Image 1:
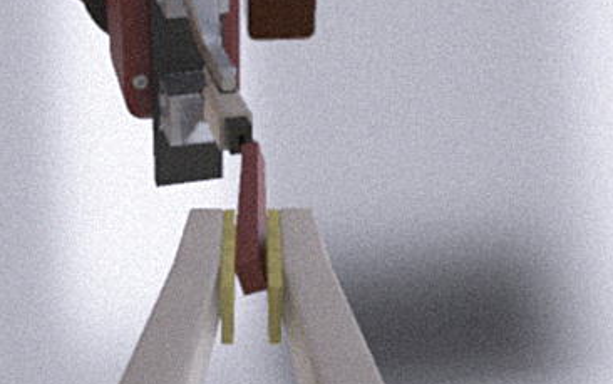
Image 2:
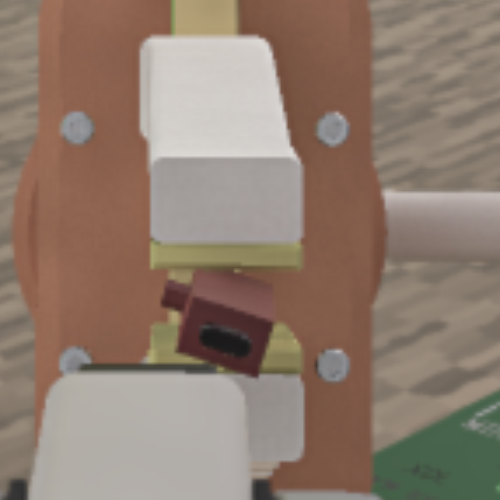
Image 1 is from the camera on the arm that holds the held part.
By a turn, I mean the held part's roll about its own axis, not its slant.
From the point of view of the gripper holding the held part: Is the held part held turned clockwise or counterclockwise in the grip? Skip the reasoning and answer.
counterclockwise

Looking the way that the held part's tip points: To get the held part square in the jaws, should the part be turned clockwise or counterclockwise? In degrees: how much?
18° clockwise

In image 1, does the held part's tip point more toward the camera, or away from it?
away
